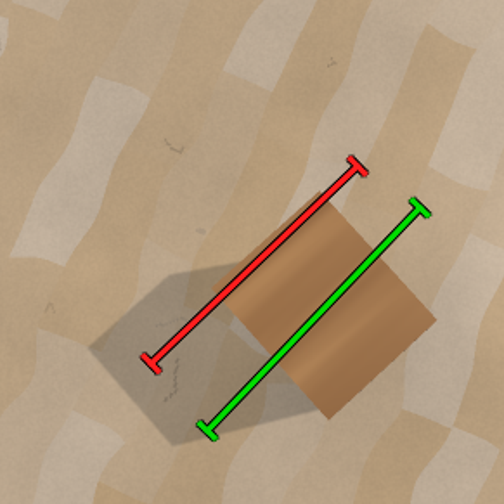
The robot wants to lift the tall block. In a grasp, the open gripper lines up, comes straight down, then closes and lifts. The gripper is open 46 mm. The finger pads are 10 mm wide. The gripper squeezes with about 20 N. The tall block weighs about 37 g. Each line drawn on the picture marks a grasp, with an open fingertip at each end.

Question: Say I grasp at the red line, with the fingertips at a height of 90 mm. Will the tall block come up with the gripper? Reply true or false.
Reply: true
